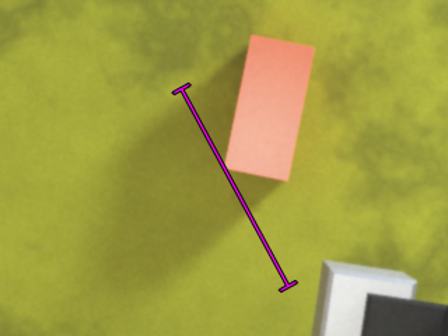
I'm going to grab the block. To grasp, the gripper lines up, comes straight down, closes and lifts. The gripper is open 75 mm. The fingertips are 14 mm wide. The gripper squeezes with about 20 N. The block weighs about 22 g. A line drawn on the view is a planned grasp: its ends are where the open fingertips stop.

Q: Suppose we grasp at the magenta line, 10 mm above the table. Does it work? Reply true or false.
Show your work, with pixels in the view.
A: Open fingertips: (181, 88) and (288, 286)
Way in: clear.
The fingers overlap it by 18 mm from their tips.
They meet a corner or a slope.
That's too steep for friction to hold.
Answer: false
